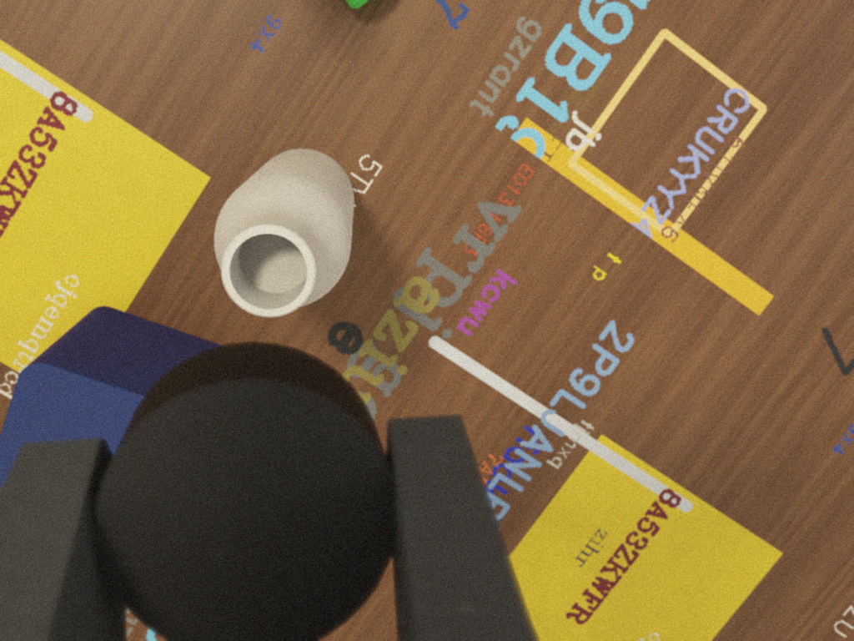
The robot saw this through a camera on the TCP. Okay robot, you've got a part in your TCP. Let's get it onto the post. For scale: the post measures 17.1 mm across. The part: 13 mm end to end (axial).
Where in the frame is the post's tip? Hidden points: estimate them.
(268, 271)
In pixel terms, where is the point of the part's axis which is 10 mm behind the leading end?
(251, 507)
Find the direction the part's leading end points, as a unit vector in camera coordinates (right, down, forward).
[-0.16, -0.20, 0.97]
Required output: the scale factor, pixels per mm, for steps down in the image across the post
5.4
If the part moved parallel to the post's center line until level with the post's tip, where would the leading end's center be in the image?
(306, 276)
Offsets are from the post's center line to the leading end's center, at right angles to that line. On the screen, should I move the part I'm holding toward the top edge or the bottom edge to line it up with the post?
top
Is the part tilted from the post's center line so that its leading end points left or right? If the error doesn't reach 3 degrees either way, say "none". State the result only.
Left
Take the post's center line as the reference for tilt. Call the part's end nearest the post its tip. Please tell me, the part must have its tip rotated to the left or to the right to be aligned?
To the right.
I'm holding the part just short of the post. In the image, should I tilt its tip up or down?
Up
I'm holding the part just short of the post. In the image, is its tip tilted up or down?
Down
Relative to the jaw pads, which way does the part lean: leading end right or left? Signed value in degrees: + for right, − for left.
-3
